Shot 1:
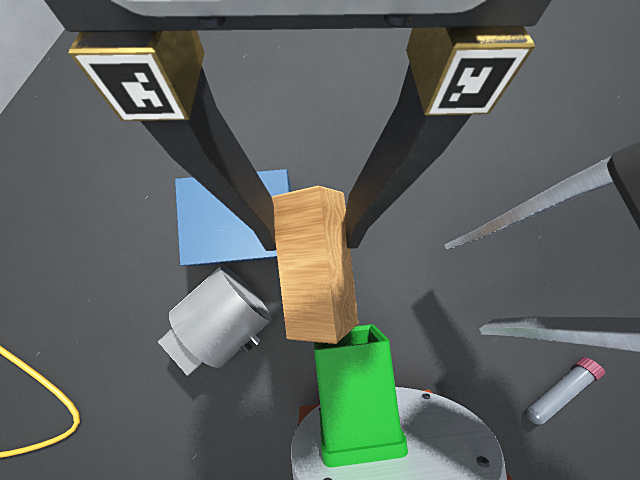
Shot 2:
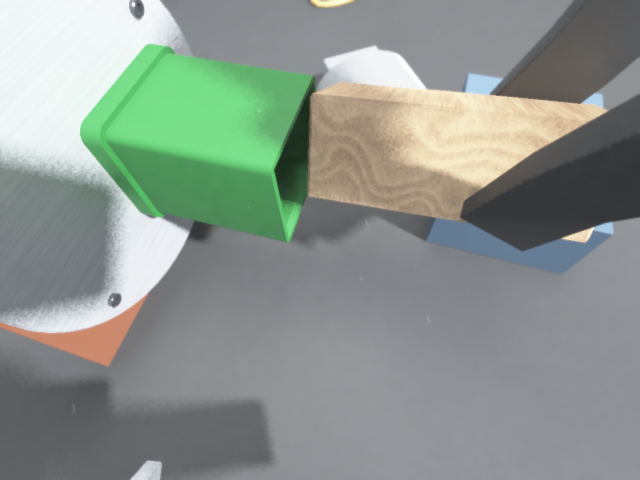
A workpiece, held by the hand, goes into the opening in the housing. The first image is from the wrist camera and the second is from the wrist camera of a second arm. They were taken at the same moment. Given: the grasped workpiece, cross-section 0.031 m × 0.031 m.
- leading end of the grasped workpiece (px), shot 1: (324, 332)
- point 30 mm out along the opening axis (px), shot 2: (393, 182)
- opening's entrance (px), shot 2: (300, 164)
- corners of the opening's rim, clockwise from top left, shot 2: (311, 90), (316, 161), (290, 230), (277, 169)
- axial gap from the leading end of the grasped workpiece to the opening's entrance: 0.37 cm
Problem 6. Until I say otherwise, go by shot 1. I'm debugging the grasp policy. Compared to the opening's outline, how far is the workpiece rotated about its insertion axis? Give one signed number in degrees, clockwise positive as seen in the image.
31°
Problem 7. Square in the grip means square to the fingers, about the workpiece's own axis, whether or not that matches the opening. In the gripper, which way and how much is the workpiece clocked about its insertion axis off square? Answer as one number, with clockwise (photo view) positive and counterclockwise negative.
31°
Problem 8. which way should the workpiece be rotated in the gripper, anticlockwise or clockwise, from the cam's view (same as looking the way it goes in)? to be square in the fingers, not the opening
anticlockwise
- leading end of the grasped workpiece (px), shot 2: (322, 136)
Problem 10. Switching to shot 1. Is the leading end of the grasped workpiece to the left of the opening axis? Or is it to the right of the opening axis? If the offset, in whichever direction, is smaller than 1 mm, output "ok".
left
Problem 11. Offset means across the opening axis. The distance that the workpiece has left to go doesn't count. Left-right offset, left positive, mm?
13.1 mm
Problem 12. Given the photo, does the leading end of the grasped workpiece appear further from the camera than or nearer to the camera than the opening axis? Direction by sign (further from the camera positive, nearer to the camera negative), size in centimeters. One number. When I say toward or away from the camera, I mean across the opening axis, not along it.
-0.12
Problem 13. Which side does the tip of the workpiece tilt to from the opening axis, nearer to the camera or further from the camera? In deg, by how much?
4° further
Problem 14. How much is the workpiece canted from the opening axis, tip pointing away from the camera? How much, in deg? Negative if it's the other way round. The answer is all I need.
4
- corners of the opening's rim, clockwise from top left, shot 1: (319, 332), (368, 326), (381, 339), (321, 347)
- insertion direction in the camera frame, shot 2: [-0.96, -0.22, 0.17]
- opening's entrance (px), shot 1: (347, 335)
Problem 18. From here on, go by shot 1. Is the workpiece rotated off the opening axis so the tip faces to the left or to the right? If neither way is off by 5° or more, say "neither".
neither
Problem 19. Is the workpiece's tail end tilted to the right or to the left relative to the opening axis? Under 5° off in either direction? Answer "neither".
neither
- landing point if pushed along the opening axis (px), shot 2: (312, 134)
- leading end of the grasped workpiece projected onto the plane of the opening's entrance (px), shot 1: (324, 338)
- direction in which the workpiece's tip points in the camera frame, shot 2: [-0.95, -0.19, 0.24]
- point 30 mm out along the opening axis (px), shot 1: (341, 284)
